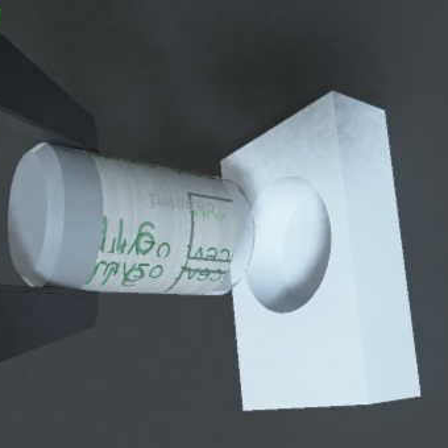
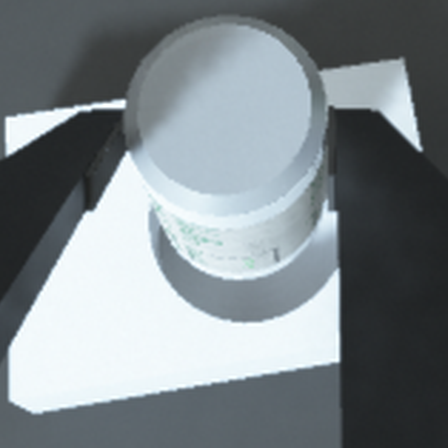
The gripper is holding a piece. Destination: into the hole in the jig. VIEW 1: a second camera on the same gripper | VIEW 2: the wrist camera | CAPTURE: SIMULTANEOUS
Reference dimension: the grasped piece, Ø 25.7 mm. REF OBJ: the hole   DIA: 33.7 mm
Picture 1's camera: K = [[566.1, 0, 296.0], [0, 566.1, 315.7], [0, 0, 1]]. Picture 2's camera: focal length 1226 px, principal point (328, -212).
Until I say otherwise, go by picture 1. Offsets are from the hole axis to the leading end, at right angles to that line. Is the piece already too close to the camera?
Yes
